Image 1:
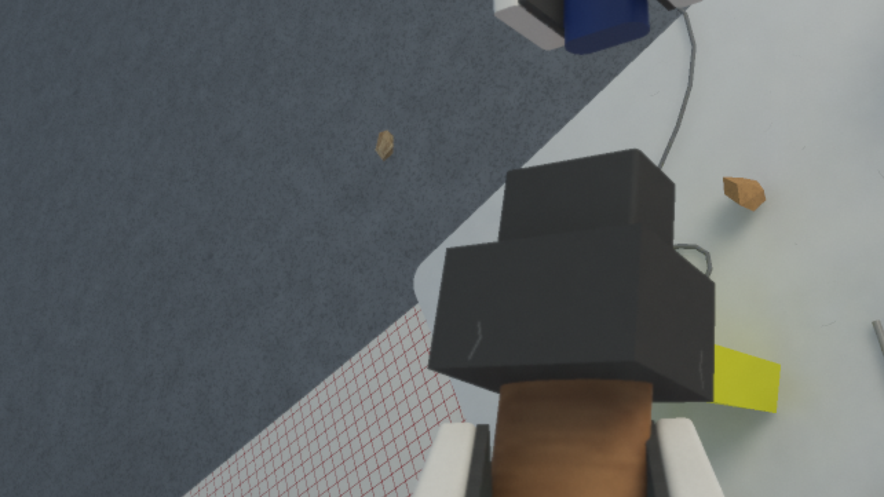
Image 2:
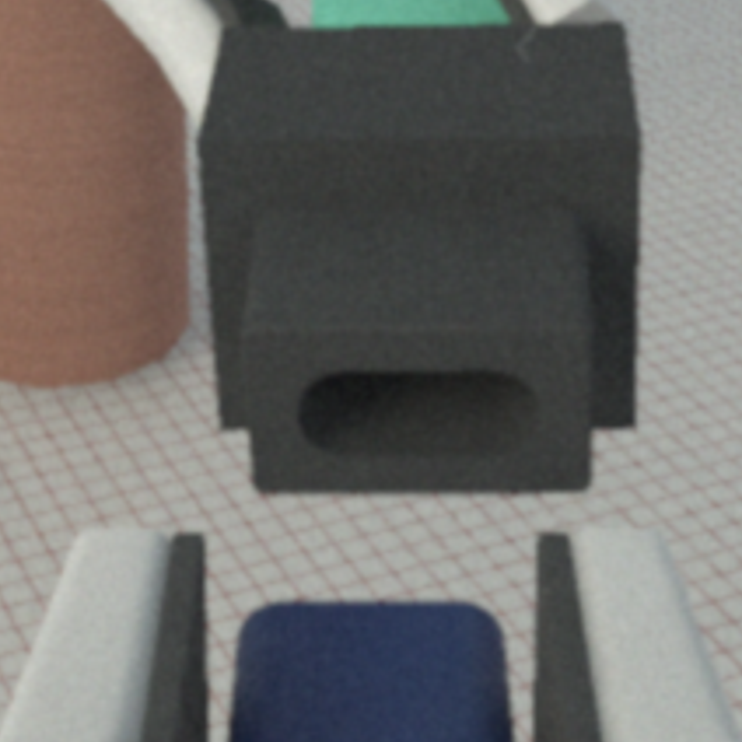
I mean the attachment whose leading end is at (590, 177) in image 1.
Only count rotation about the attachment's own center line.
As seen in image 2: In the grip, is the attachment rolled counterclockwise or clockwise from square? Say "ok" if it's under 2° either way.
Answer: clockwise
